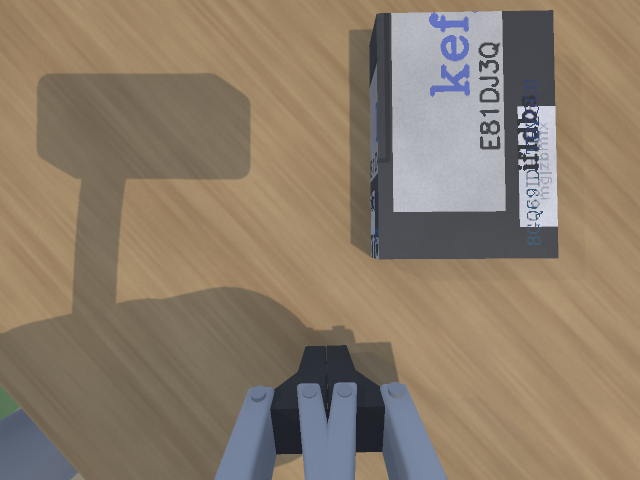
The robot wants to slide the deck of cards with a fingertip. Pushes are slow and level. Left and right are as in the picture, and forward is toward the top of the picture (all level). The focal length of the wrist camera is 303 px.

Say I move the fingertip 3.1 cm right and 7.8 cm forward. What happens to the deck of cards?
It slides, and turns clockwise by about 15° (seen from above).

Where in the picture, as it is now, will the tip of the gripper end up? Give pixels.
(409, 160)

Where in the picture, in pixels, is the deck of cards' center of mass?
(455, 142)
